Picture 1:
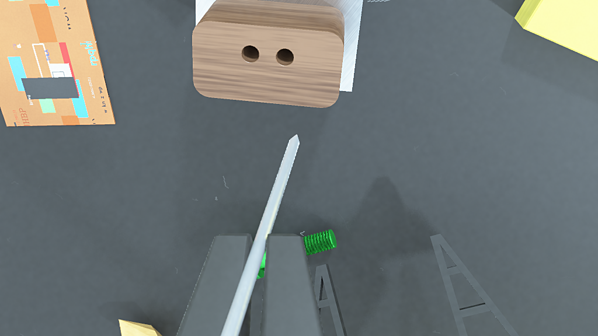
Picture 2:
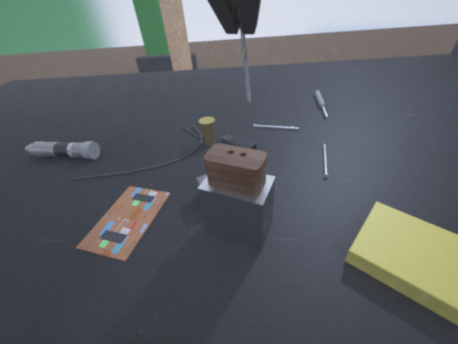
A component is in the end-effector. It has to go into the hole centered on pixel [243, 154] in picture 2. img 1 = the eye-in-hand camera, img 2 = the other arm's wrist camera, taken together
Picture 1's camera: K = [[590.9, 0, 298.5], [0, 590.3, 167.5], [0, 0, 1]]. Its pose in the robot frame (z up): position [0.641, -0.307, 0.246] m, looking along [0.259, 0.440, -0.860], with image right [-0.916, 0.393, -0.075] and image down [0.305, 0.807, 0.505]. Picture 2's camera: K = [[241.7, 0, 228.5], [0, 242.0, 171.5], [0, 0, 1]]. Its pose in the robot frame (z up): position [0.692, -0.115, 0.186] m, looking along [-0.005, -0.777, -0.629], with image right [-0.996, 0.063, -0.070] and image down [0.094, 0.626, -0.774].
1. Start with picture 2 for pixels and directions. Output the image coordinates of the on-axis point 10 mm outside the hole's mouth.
[242, 142]

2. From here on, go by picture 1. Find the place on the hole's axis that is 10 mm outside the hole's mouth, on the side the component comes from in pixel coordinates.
[281, 70]

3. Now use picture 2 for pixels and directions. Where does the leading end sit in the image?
[249, 104]

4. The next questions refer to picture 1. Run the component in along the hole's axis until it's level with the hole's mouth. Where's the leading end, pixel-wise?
[307, 70]

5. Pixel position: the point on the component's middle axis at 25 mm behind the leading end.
[276, 194]

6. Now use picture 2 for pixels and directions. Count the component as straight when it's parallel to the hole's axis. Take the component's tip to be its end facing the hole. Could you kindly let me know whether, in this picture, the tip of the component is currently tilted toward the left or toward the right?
The tip is tilted toward the right.

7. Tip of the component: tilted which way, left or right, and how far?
4° to the right

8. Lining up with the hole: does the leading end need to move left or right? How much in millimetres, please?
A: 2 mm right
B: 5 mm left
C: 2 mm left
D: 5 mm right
B

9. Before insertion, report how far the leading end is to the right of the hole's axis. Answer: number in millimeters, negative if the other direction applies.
5

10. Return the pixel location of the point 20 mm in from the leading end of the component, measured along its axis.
[246, 69]

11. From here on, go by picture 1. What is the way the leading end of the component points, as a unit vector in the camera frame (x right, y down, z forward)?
[0.15, -0.51, 0.85]

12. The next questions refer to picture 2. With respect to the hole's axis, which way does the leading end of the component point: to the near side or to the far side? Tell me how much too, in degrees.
1° to the near side

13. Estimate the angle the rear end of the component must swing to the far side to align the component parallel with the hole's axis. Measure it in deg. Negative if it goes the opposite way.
-1

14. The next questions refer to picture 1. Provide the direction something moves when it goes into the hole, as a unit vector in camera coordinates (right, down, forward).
[0.08, -0.51, 0.86]

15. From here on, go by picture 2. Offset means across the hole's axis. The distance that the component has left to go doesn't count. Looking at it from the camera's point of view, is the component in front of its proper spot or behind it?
front

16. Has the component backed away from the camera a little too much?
No

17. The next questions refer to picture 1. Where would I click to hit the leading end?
[296, 135]

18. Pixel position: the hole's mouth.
[284, 57]

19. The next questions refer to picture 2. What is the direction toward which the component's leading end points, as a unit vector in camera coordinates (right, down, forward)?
[0.14, 0.78, 0.61]

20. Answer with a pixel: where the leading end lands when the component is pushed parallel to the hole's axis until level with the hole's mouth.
[250, 158]

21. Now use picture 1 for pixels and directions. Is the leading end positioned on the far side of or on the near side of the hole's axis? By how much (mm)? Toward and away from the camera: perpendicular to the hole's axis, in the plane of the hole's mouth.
2 mm to the far side

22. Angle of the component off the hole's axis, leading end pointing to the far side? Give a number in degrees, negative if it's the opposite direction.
-1
